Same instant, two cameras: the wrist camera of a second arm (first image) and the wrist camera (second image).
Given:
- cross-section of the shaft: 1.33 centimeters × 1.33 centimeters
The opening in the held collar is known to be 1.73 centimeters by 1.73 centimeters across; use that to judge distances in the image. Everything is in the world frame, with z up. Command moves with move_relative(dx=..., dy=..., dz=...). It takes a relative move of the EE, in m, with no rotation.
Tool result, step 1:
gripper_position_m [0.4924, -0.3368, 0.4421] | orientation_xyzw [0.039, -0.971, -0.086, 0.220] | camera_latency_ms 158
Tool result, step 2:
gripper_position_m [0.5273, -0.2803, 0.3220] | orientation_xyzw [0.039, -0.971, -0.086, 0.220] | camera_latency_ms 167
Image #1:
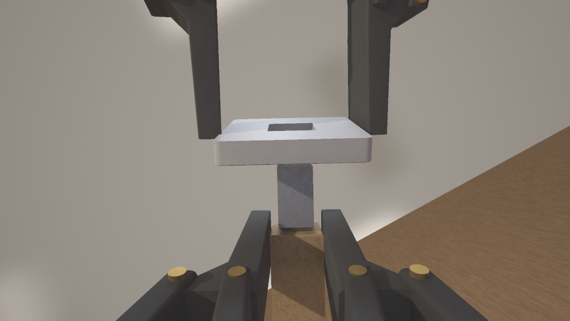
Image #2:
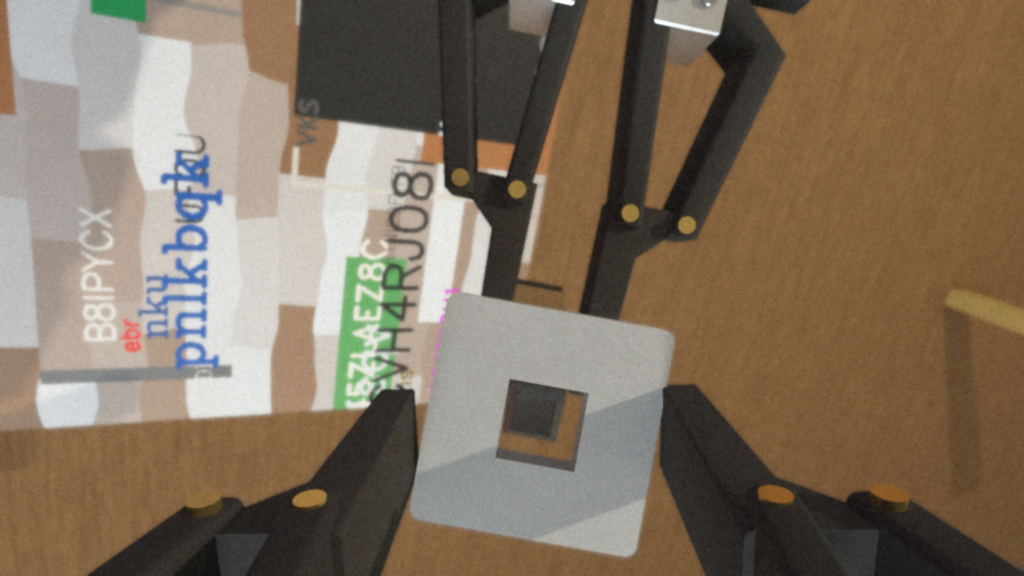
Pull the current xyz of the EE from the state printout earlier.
[0.5273, -0.2803, 0.3220]
